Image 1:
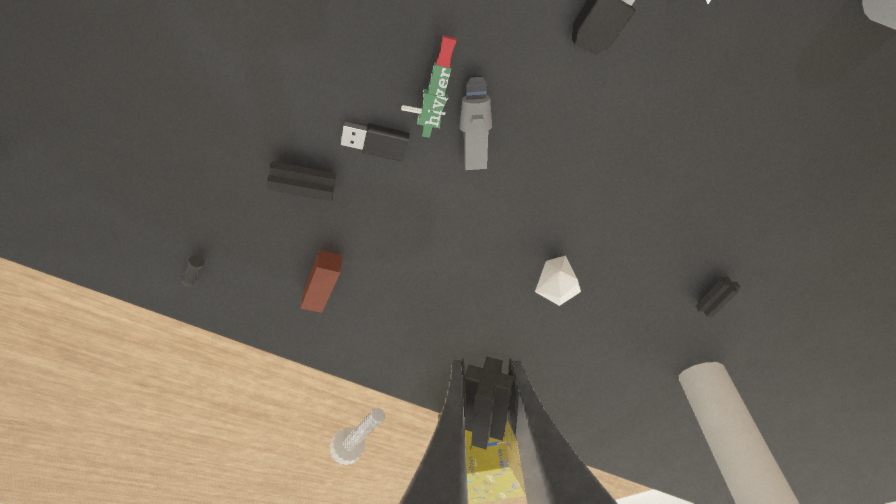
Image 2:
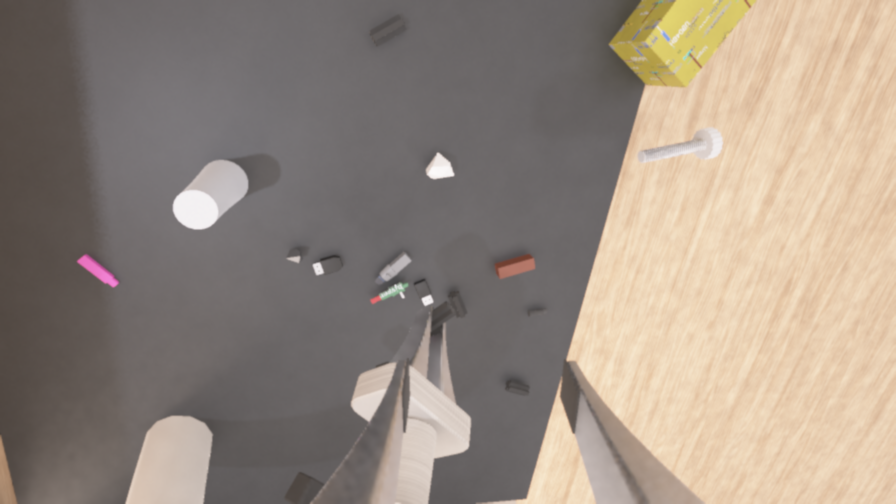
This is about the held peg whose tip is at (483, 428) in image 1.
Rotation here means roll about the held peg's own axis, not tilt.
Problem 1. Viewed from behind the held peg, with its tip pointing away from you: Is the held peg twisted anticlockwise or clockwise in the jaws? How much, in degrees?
Clockwise, 17°
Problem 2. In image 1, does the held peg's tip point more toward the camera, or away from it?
Away
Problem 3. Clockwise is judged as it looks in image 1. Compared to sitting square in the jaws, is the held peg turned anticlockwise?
No
